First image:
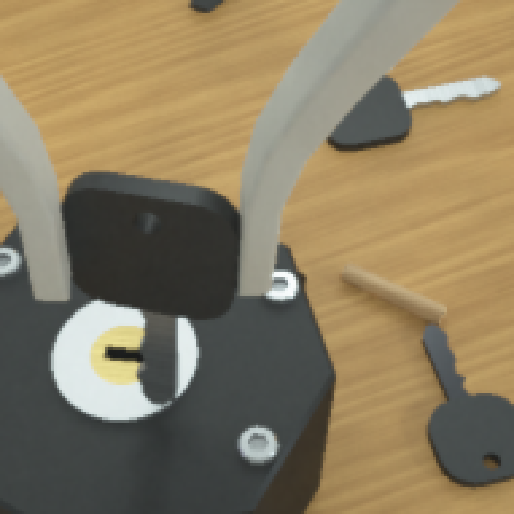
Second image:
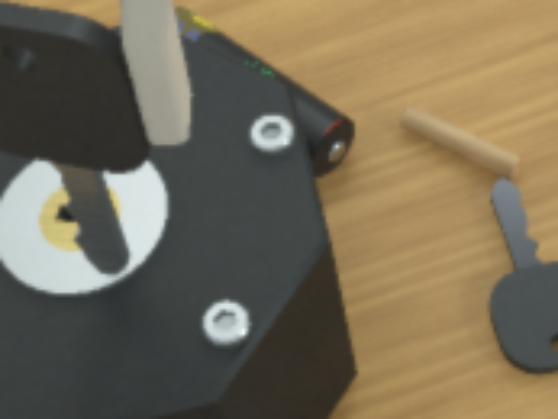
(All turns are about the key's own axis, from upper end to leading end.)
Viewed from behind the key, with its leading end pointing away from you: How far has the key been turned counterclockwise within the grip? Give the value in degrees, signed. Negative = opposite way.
-14
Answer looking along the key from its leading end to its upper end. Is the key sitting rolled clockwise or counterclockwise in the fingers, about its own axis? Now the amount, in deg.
Counterclockwise, 14 degrees
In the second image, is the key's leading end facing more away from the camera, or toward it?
Away
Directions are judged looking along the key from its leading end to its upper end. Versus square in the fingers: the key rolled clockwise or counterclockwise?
Counterclockwise
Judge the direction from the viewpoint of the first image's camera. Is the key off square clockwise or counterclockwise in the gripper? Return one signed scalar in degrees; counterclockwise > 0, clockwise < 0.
-14
